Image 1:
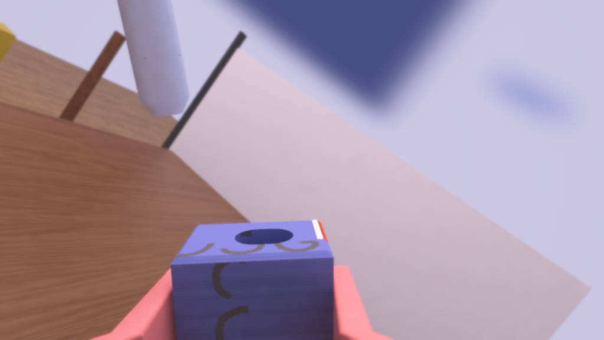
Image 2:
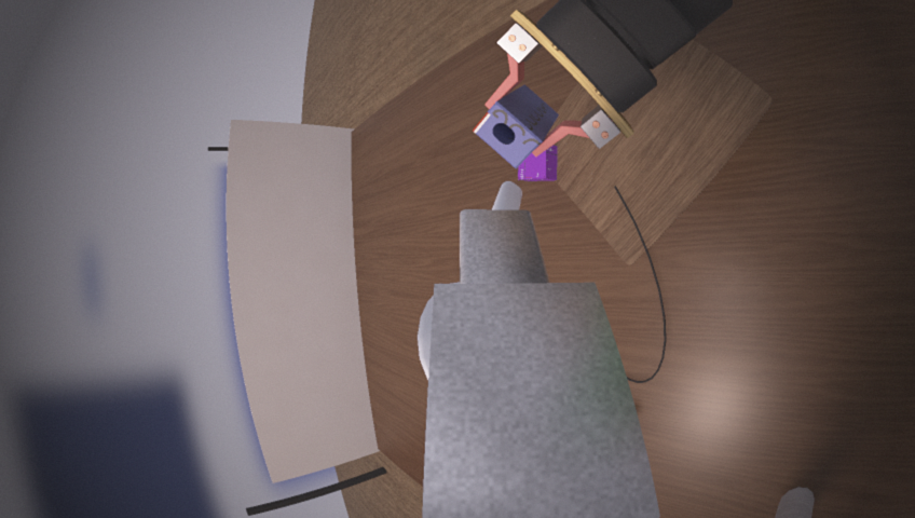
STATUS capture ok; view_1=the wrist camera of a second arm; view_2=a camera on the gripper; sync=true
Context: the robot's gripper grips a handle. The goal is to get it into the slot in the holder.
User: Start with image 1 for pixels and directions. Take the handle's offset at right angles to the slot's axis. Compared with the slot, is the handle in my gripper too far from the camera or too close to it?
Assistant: It's too far from the camera.

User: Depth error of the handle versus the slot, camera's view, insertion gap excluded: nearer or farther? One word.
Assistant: farther

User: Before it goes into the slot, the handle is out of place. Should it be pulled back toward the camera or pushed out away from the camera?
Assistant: Pulled back

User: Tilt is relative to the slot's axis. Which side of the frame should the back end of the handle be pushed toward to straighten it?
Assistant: Right

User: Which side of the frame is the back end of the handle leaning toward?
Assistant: Left

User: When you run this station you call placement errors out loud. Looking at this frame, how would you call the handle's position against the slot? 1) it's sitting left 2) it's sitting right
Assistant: 1

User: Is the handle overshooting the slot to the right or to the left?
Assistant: left

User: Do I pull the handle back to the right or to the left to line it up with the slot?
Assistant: right

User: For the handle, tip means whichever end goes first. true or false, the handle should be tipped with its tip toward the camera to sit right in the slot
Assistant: true

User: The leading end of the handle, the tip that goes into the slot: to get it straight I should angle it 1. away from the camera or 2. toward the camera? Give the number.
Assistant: 2
